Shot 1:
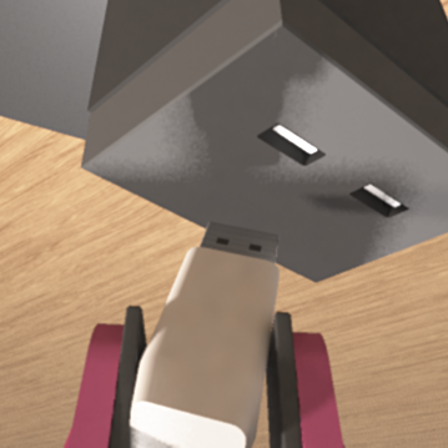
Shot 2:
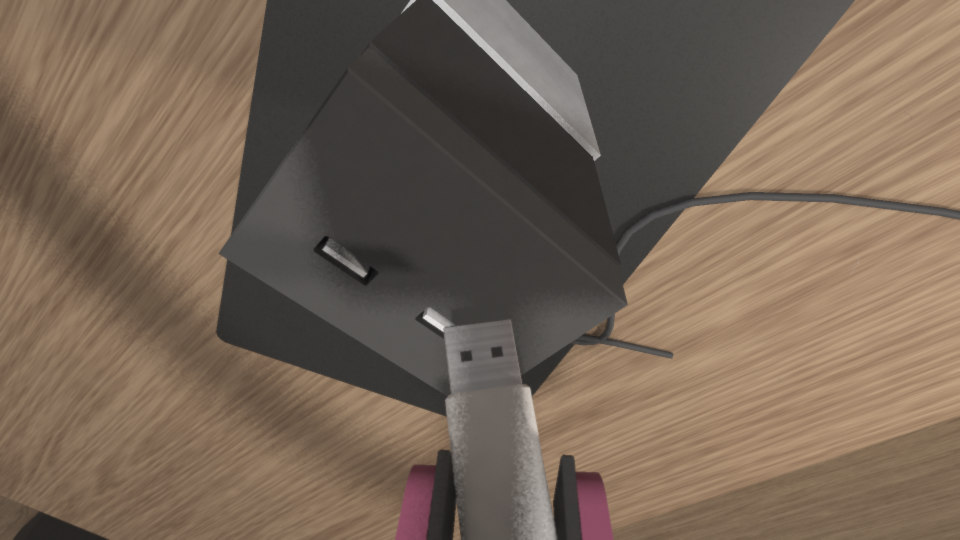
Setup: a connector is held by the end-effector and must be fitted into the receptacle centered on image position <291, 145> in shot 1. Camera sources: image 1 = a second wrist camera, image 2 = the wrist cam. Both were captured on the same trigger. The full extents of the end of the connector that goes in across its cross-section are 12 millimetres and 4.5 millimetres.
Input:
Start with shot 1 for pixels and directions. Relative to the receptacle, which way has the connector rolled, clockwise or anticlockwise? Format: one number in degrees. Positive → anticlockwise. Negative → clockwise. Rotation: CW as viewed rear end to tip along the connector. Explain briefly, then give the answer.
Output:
Across its tip, its midline runs from (208, 231) to (277, 245)
Matched to the receptacle, that would run from (218, 213) to (266, 264)
So it's rolled about 41° anticlockwise
Answer: 41

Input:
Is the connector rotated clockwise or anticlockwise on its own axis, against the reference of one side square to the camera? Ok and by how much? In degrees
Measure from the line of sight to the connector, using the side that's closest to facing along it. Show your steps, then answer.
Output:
Across its tip, its midline runs from (208, 231) to (277, 245)
Square to the camera, that would run from (208, 228) to (276, 249)
So it's rolled about 8° anticlockwise
Answer: Anticlockwise, 8 deg

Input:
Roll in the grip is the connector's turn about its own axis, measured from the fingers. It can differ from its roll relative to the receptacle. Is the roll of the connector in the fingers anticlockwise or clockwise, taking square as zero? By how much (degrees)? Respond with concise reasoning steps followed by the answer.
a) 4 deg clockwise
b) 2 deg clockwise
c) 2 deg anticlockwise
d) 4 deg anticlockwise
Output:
Across its tip, its midline runs from (208, 231) to (277, 245)
Square in the fingers, that would run from (207, 234) to (277, 243)
So it's rolled about 4° clockwise
Answer: a

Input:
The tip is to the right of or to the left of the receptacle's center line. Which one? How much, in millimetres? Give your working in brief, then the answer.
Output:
Tip at (242, 238), receptacle at (291, 145)
Gap along the axis ≈ 11.2 mm
Pushed straight in, it lands at (240, 183)
Its miss has a component of 54.1 px to the left
Scale that way ≈ 5.75 px/mm
Offset = 54.1 / 5.75 = 9.4 mm
Answer: Left, 9.4 mm

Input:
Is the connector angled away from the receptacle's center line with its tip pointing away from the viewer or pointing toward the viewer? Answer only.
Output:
Away

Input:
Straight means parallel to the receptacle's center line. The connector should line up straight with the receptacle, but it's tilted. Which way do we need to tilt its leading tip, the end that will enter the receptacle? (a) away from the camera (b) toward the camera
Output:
b

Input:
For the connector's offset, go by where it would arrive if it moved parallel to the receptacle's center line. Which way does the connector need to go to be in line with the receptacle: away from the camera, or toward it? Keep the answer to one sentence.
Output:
It needs to go toward the camera.

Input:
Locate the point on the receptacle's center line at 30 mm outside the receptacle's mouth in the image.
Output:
(312, 324)

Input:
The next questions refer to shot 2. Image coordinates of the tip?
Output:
(476, 326)

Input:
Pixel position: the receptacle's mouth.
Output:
(444, 328)

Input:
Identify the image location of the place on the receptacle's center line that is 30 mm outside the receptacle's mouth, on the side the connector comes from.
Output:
(420, 454)

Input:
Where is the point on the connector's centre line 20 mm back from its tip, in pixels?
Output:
(493, 442)

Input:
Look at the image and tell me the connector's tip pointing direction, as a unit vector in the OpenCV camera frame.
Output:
[-0.14, -0.91, 0.39]

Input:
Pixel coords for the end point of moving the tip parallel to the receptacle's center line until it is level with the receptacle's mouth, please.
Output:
(481, 287)
